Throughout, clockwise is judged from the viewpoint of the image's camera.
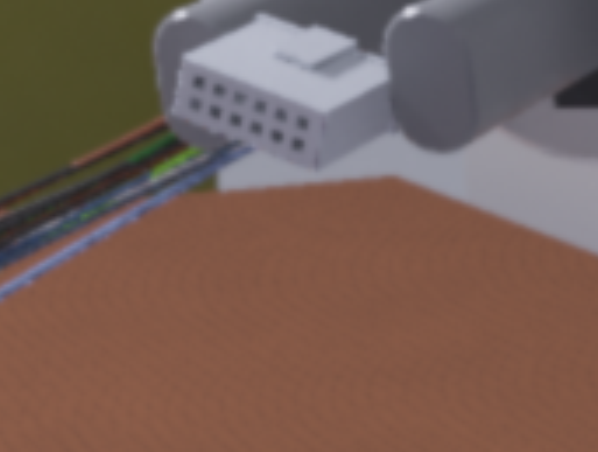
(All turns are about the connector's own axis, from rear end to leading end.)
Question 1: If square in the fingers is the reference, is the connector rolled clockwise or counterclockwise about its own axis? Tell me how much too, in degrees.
20 degrees clockwise
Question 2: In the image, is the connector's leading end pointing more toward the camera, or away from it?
Toward
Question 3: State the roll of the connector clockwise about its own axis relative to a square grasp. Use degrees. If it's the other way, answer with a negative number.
20
